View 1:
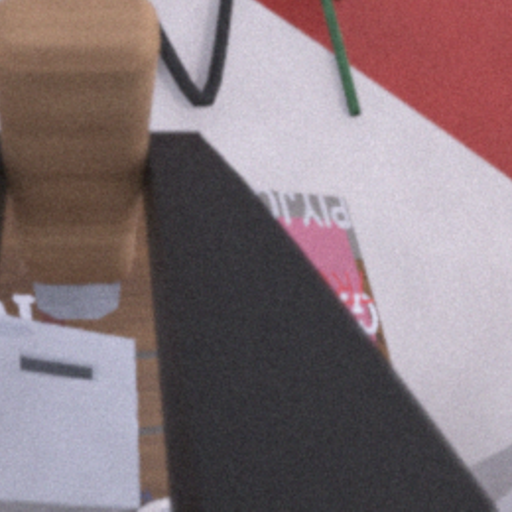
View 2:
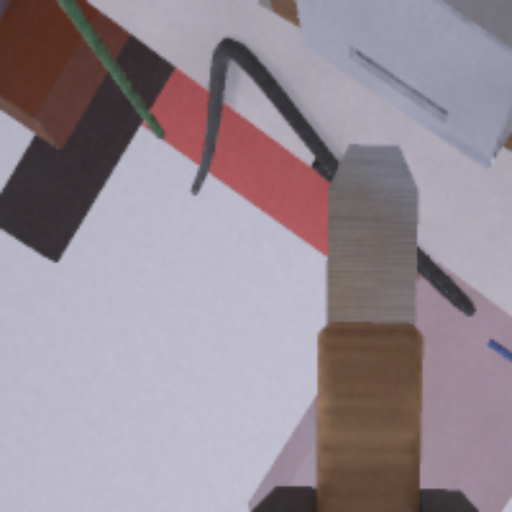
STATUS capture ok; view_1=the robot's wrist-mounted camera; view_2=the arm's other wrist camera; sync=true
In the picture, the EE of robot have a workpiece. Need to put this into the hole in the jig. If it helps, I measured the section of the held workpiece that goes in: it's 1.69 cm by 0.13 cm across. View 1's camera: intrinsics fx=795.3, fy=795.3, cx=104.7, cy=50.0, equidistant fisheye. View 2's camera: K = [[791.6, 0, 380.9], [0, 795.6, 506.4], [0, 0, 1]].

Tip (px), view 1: [77, 317]
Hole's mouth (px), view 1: [59, 367]
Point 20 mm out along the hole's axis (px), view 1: [108, 346]
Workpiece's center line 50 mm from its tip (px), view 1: [75, 215]
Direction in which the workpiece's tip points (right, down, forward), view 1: [-0.02, 0.63, 0.78]
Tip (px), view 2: [374, 145]
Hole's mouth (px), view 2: [399, 85]
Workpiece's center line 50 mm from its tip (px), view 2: [369, 417]
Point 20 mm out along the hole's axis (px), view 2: [337, 185]
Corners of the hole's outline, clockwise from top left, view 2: [353, 50], [445, 112], [443, 120], [354, 59]
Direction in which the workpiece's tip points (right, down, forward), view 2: [0.02, -1.00, -0.09]
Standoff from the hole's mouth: 7.8 mm
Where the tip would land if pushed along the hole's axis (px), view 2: [396, 109]
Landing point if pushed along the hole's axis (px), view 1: [60, 326]
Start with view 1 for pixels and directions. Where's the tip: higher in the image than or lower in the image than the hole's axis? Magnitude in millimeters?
Higher, 8.4 mm
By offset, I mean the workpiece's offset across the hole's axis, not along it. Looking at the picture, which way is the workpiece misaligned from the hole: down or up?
Up
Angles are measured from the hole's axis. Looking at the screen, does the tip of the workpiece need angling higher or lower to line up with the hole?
Higher
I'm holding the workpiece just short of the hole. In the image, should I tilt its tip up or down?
Up
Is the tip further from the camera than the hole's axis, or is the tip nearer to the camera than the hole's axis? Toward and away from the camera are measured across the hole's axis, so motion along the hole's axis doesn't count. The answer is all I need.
Further
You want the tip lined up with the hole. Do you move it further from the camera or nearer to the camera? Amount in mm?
Nearer, 5.2 mm
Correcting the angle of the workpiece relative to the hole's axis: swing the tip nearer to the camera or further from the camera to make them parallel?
Nearer
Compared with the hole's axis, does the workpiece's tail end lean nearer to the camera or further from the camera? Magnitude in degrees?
Nearer, 28°
